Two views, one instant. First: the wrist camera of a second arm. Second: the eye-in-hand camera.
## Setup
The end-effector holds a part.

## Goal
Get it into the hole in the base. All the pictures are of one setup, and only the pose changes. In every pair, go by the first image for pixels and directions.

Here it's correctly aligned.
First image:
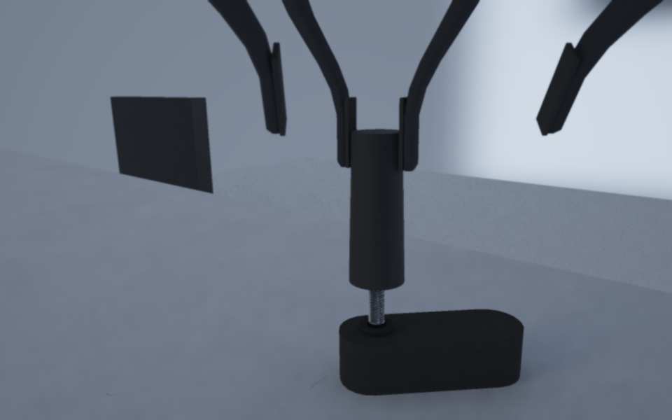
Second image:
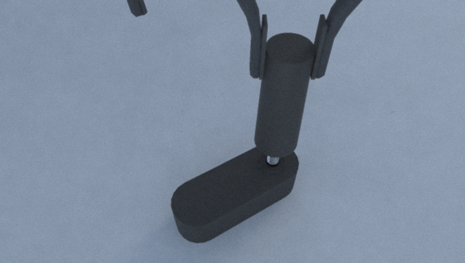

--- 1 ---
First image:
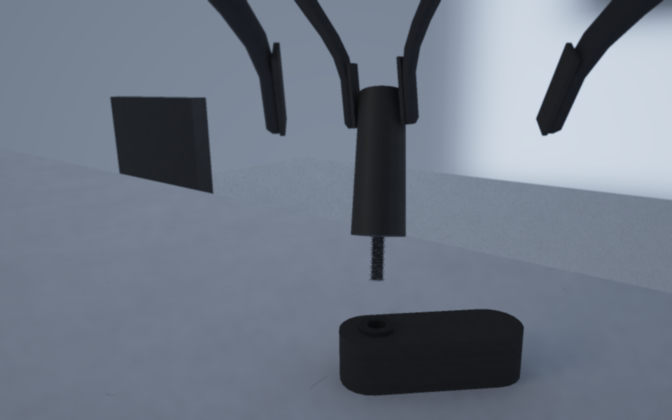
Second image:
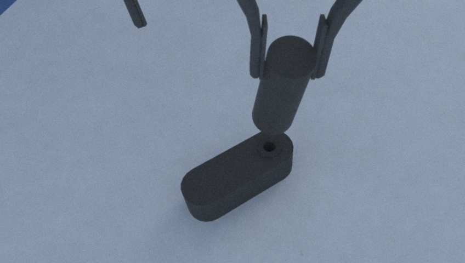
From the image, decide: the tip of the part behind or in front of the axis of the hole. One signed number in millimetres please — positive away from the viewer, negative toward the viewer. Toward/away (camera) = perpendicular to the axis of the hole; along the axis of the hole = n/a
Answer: 0.0
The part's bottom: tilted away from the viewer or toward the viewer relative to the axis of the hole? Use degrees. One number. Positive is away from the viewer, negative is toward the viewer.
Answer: -20
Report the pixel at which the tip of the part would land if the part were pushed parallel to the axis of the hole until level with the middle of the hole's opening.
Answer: (376, 323)

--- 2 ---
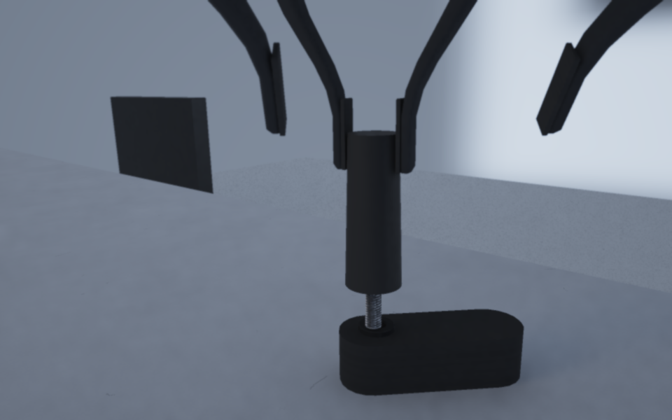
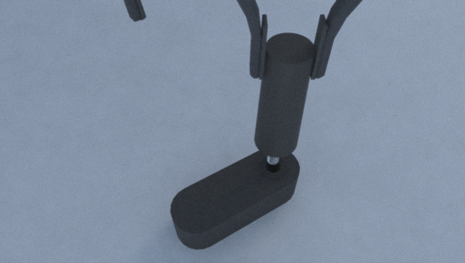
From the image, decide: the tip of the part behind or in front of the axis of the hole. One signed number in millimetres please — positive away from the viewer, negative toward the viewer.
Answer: -3.1
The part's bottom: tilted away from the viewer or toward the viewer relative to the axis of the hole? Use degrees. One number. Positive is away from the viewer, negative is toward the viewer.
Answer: 0
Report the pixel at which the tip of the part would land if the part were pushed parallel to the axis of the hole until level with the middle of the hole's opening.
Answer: (373, 327)

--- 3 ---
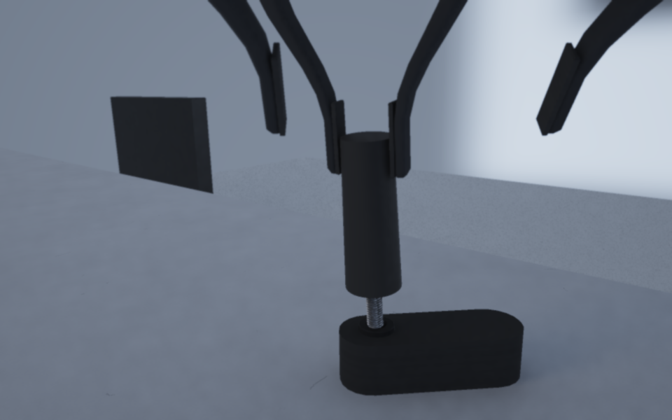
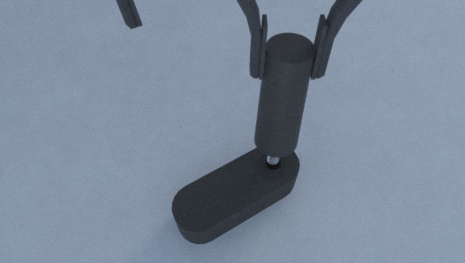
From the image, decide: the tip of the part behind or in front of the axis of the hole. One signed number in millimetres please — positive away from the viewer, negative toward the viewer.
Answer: -1.6
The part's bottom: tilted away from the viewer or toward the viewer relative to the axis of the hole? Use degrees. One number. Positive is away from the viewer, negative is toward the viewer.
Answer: +5
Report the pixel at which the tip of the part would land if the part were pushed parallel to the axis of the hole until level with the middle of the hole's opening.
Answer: (375, 325)

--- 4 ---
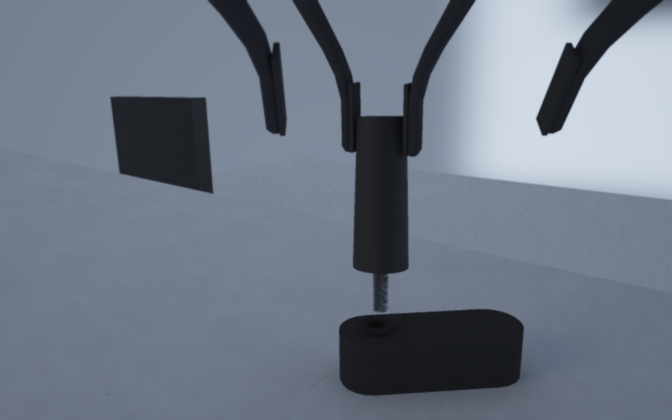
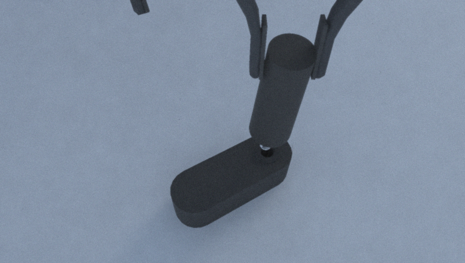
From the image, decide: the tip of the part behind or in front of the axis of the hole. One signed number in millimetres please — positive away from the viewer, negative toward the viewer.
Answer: -0.6
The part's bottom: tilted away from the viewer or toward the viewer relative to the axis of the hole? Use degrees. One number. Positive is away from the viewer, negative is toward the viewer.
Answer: -6
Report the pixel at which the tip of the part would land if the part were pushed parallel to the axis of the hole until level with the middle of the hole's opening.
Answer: (380, 324)
